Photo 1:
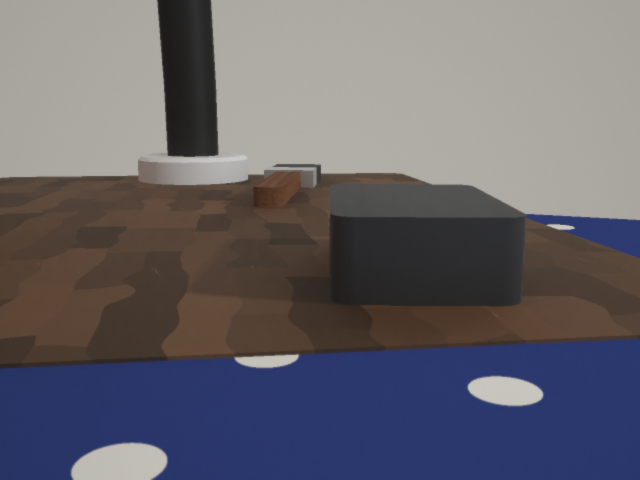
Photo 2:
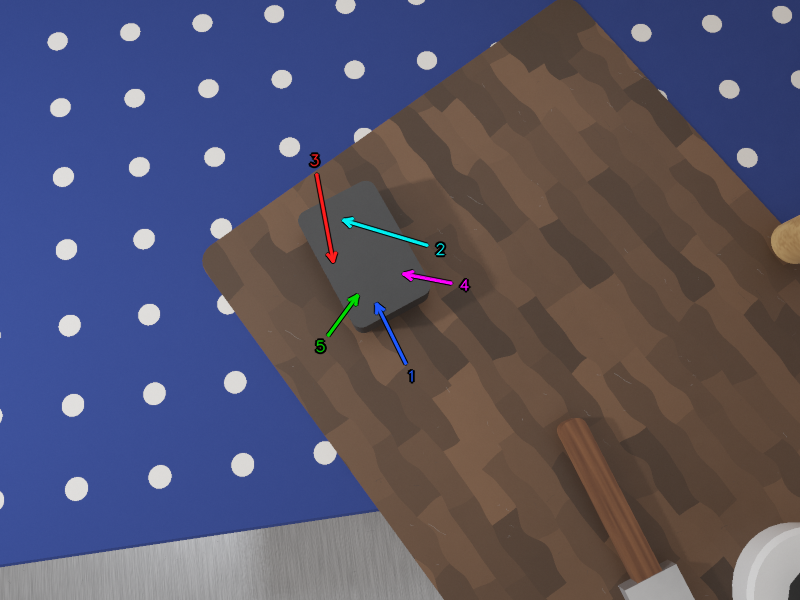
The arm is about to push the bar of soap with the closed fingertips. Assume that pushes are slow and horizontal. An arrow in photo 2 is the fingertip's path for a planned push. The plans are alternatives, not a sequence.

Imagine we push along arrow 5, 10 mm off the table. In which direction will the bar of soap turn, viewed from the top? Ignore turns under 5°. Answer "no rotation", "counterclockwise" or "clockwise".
counterclockwise

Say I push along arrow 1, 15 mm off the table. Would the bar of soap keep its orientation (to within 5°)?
Yes
